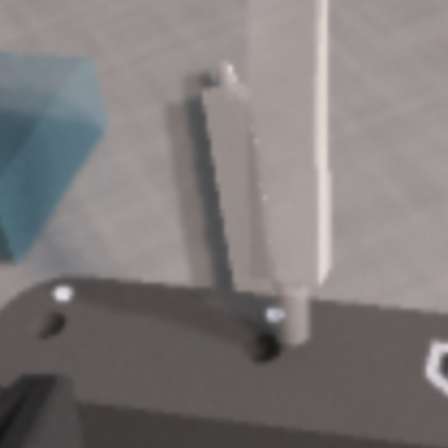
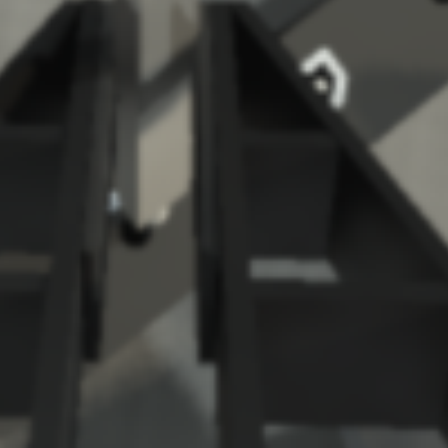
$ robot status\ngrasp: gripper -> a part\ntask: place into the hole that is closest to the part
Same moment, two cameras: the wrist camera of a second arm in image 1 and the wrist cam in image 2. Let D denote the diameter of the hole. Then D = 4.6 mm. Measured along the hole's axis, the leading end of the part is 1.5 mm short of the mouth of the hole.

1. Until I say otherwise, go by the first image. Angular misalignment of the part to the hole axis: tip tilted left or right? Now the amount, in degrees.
Left, 8 degrees
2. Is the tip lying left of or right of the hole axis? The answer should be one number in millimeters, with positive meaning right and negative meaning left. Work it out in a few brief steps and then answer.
Tip at [291, 336], hole at [263, 348]
Gap along the axis ≈ 1.5 mm
Pushed straight in, it lands at [292, 345]
Its miss has a component of 29.5 px right
Scale that way ≈ 8.7 px/mm
Offset = 29.5 / 8.7 = 3.4 mm
Answer: 3.4
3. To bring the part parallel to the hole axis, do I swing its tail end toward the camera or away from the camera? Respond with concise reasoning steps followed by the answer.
Tip at [291, 336]
30 mm back along its center line: [287, 84]
If it were straight, that would be at [255, 123]
The difference has a component of 42.3 px away from the camera
At about 5.82 px/mm, that's 42.3 / 5.82 = 7.3 mm
Its tail end leans asin(7.3 / 30) = 14° that way, so its tip points toward the camera
Answer: Toward
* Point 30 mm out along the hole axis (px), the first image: [223, 139]
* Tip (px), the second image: [152, 210]
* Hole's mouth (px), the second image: [135, 231]
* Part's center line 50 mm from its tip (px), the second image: [155, 85]
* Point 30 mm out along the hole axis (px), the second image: [174, 237]
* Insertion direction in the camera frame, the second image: [-0.14, 0.13, 0.98]
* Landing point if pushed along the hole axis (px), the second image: [150, 210]
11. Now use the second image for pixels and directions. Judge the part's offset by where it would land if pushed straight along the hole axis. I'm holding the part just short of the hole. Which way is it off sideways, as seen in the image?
Right.
